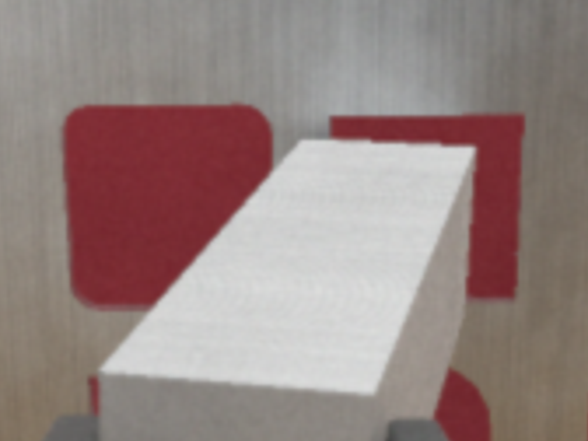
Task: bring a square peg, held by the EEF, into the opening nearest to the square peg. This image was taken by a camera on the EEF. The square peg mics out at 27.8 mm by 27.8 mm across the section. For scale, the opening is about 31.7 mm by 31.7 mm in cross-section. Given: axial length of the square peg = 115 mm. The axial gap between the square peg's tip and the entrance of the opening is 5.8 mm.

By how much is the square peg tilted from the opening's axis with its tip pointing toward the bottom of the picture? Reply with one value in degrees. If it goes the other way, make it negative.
-1
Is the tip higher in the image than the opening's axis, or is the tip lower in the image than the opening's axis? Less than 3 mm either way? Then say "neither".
neither
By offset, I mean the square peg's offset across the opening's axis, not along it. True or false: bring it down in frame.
False
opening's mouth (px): (424, 210)
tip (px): (384, 227)
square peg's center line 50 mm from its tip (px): (335, 318)
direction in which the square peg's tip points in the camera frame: [0.23, -0.39, 0.89]
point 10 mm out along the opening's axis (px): (424, 225)
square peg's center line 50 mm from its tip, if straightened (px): (379, 316)
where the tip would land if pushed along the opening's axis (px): (384, 219)
